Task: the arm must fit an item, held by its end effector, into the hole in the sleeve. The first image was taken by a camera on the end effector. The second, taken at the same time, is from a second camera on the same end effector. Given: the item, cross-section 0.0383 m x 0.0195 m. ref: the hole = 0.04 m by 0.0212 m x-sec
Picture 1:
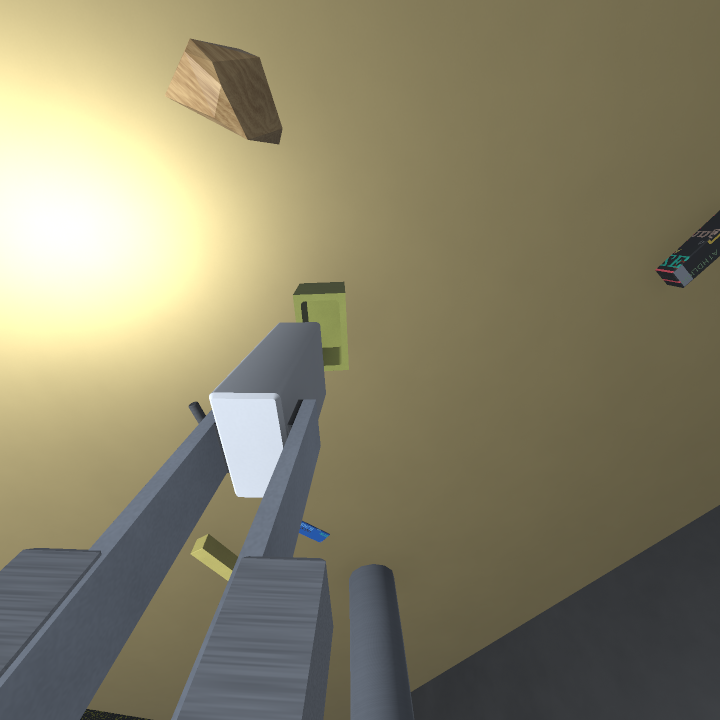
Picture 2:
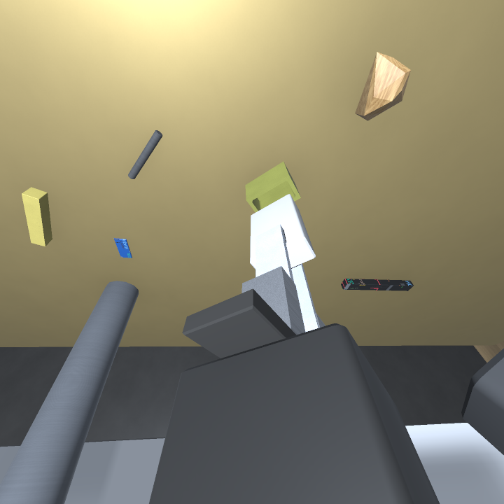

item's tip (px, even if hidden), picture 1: (303, 360)
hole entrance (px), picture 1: (322, 334)
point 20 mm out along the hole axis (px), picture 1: (320, 348)
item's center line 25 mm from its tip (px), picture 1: (289, 386)
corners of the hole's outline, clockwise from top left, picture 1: (300, 301), (339, 299), (342, 364), (307, 366)
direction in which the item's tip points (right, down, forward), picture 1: [0.05, -0.42, 0.91]
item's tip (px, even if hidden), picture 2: (274, 213)
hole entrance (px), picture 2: (273, 199)
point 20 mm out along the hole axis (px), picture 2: (276, 210)
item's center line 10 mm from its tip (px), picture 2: (275, 218)
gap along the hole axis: 34.0 mm
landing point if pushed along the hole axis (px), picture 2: (270, 193)
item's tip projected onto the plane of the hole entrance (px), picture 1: (309, 335)
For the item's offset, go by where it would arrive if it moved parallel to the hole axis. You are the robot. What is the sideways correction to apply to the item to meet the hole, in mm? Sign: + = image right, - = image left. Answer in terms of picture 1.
+7.2 mm
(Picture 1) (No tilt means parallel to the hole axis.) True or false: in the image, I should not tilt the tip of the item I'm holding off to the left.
False
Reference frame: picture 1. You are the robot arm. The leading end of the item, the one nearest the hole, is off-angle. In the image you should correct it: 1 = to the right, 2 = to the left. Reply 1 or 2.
2
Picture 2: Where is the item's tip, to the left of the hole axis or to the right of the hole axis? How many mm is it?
2.0 mm left
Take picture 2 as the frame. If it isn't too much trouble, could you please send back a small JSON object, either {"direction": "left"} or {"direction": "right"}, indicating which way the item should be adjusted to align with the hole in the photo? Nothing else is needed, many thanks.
{"direction": "right"}
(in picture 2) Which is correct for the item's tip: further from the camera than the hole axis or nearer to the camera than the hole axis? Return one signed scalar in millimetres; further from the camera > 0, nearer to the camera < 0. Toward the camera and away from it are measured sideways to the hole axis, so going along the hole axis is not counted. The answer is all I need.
-7.1
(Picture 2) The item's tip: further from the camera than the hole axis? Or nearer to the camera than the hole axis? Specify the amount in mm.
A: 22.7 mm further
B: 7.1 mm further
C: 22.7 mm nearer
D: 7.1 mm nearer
D
